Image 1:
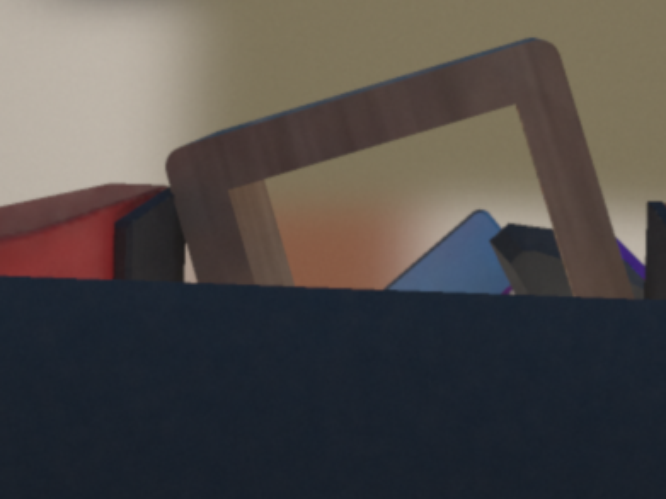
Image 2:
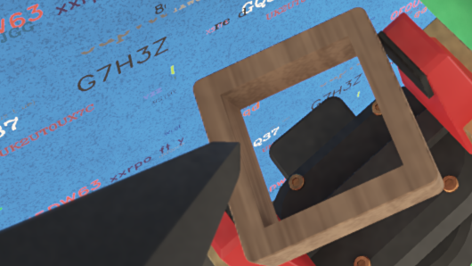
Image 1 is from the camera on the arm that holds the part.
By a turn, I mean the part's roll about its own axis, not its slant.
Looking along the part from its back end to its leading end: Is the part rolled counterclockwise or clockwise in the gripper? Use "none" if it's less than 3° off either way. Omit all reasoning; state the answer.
Counterclockwise
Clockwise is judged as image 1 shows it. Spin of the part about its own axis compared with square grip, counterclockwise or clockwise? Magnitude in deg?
Counterclockwise, 18.4°
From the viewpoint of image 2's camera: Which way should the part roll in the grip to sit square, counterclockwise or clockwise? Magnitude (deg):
Counterclockwise, 18.4°
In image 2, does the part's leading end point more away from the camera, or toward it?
Toward
